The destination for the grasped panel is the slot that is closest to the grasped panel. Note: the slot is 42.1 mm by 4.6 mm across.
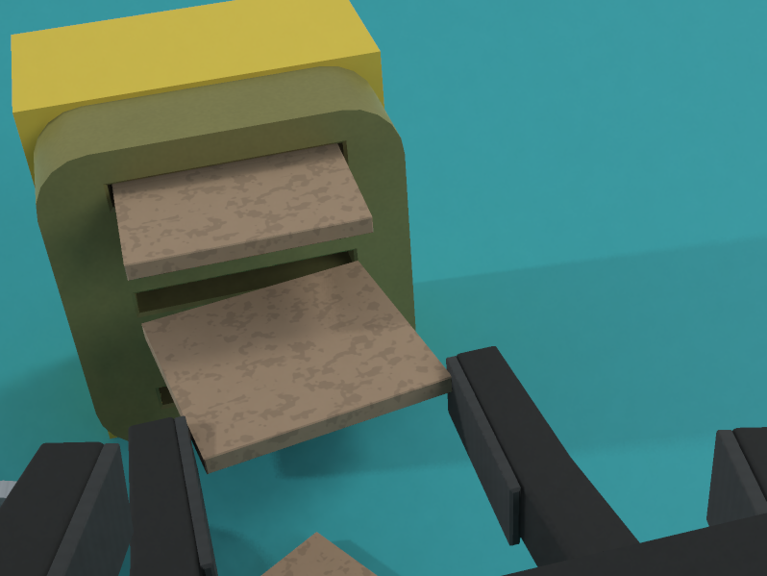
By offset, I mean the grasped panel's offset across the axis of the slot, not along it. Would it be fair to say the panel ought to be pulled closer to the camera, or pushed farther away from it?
pushed
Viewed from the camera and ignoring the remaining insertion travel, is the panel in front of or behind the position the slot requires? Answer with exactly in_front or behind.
in_front
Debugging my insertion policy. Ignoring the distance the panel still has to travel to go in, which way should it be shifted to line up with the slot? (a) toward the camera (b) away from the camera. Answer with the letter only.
b
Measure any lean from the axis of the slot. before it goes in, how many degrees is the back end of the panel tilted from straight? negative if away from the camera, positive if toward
+3°
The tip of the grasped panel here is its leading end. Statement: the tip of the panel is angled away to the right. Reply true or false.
false
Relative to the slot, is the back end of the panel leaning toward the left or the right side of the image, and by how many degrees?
Toward the right side, 9 degrees
